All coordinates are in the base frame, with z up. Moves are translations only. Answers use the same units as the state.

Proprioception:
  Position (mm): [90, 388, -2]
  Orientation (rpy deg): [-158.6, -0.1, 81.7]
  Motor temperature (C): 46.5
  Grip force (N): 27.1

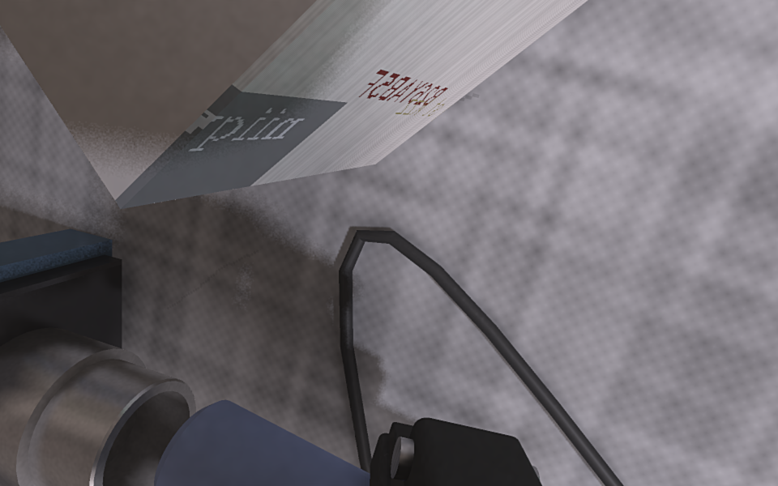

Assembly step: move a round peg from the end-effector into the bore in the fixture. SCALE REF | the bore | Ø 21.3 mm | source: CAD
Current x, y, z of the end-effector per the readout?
[90, 388, -2]
